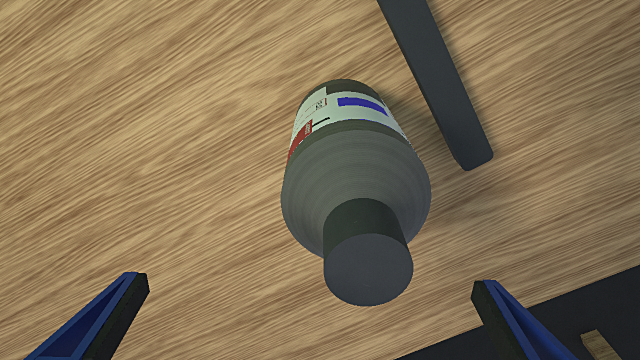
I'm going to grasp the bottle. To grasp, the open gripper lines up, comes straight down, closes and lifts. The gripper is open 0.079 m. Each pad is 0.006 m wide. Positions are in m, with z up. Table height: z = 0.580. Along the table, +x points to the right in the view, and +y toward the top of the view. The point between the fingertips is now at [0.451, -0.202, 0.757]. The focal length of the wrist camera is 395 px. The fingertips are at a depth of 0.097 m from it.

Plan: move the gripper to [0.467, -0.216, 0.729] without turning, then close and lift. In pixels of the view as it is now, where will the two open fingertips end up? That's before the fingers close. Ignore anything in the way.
[241, 260] and [485, 266]

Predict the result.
It's held firmly, and lifts cleanly.
